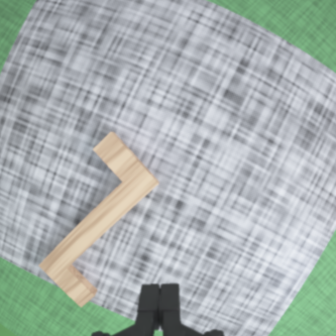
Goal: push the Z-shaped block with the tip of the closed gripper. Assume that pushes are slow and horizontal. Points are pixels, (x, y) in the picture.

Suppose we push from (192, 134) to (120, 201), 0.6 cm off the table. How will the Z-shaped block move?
It slides along with almost no turn.
